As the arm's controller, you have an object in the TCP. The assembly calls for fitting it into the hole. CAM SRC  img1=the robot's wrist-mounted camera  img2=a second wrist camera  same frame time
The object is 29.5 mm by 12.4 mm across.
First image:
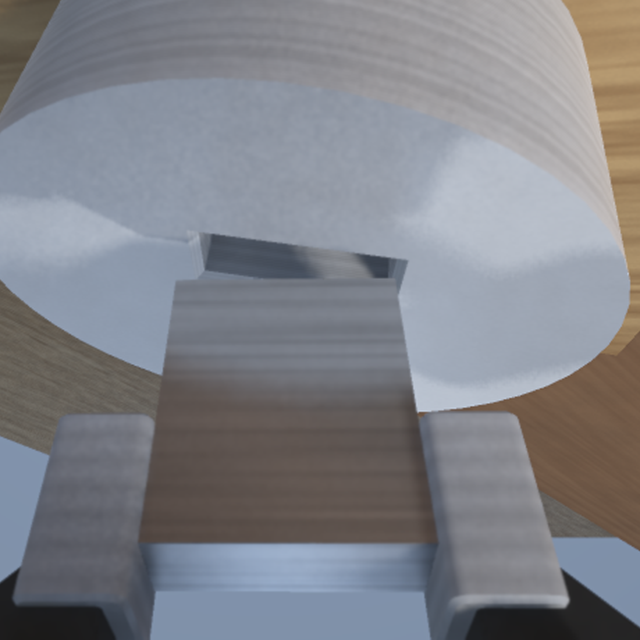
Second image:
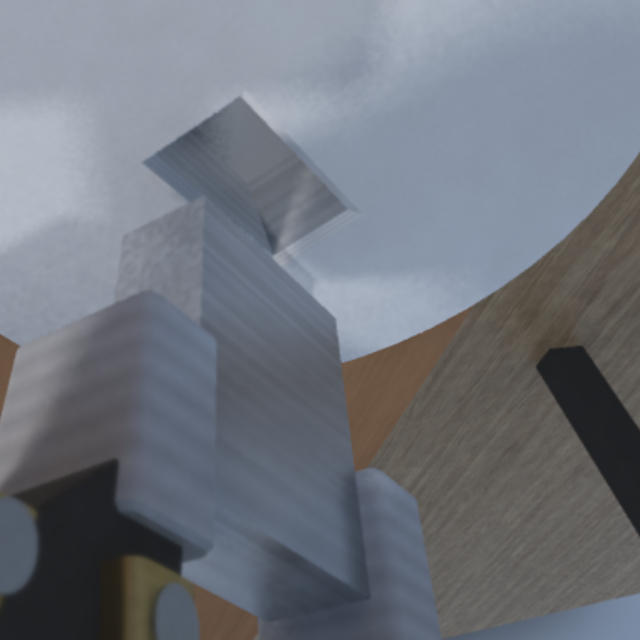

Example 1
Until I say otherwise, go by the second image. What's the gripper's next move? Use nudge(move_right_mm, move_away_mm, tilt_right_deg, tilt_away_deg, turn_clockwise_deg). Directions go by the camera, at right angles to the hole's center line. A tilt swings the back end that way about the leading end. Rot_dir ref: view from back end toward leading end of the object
nudge(7.2, -2.7, 14, 4, 2)
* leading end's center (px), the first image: (285, 307)
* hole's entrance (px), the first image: (294, 271)
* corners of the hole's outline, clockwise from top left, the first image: (195, 236), (397, 263), (386, 303), (202, 277)
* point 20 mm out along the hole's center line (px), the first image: (275, 400)
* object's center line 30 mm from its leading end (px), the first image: (287, 543)
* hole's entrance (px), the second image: (261, 191)
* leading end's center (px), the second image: (234, 278)
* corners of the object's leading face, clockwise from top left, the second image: (123, 235), (204, 194), (335, 317), (259, 347)
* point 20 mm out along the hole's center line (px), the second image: (310, 316)
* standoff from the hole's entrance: 10 mm
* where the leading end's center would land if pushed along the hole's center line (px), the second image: (216, 220)
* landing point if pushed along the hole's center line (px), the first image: (294, 246)
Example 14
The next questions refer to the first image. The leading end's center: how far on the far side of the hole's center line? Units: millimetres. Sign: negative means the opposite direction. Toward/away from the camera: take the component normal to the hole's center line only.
-8
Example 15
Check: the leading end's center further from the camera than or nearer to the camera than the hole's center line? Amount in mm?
nearer, 8 mm
